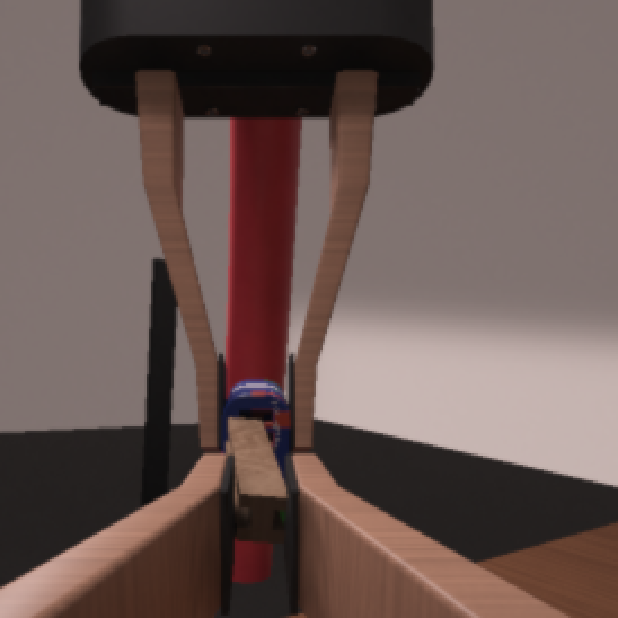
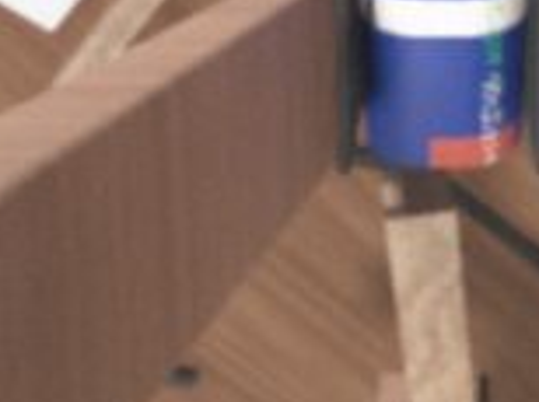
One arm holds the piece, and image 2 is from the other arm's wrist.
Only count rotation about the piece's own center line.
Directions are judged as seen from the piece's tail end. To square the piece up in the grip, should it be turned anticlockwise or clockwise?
anticlockwise

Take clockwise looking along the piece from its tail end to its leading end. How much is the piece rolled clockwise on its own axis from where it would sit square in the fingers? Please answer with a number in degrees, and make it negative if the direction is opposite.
+6

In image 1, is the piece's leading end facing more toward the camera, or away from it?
away

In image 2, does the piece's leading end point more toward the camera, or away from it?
toward
